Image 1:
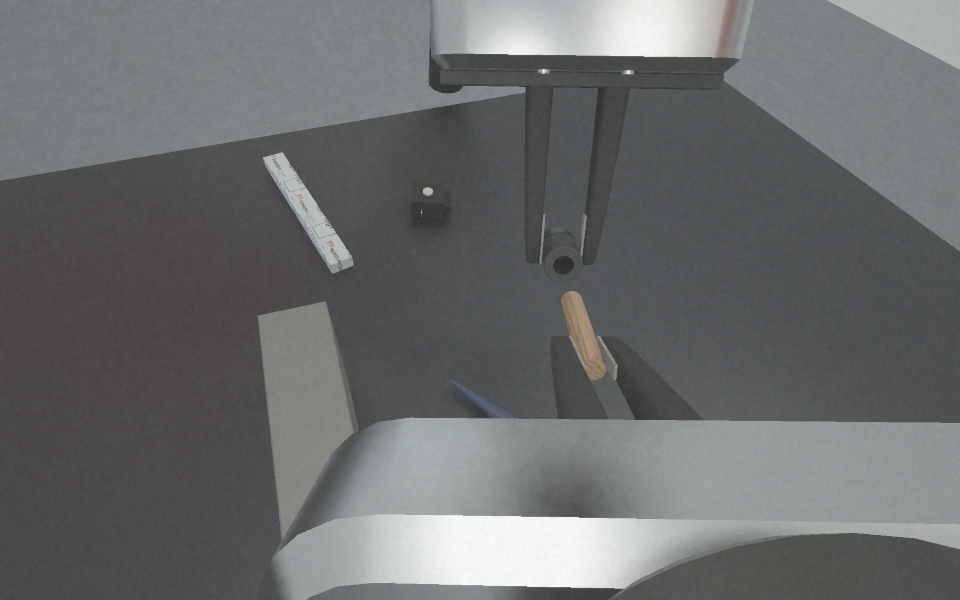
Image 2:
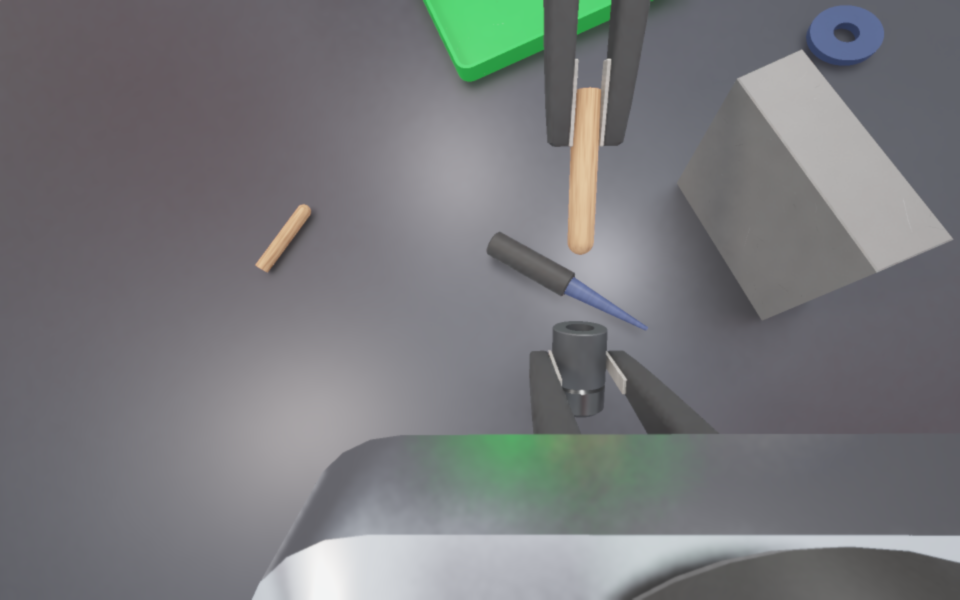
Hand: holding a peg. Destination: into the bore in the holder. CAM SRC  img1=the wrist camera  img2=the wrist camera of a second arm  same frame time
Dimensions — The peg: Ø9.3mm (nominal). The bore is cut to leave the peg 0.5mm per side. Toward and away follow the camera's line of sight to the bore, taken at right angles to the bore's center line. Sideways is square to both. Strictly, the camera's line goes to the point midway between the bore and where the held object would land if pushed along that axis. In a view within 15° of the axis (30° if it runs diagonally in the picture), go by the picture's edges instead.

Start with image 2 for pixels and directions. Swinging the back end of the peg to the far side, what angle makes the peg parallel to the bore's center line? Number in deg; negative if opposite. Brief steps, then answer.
Tip at (580, 254)
50 mm back along its center line: (586, 106)
If it were straight, that would be at (585, 106)
The difference has a component of 0.2 px to the near side
At about 0.63 px/mm, that's 0.2 / 0.63 = 0.3 mm
Its back end leans asin(0.3 / 50) = 0° that way
So: 0
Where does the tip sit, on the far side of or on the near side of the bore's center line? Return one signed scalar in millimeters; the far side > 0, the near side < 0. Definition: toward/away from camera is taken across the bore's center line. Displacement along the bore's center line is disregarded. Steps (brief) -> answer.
Image 2: tip at (580, 254), bore at (579, 327)
Image 1: tip at (570, 296), bore at (563, 265)
Let g be the gap along the axis, d the offset away from image 2's camera, and s the offset to the right in image 2
s ≈ -0.8 mm
In image 2 it looks 26.2 mm out along the axis: 0.97 g + 0.26 d = 26.2
In image 1 it looks 14.4 mm out along the axis: 0.42 g + 0.75 d - 0.51 s = 14.4
Solving: g = 25.9 mm, d = 4.2 mm
So: 4.2
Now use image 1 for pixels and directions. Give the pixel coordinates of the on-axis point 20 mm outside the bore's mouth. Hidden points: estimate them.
(569, 282)
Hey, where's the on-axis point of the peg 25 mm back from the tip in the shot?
(579, 325)
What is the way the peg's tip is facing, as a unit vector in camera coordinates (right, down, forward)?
[0.04, -0.46, 0.89]
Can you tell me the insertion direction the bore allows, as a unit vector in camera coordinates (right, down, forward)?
[0.03, -0.47, 0.88]
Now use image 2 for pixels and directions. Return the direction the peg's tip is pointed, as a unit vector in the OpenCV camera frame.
[0.01, 0.98, 0.21]
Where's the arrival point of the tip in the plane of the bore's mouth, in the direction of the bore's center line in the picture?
(577, 324)
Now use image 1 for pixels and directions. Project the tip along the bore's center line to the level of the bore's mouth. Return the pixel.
(562, 272)
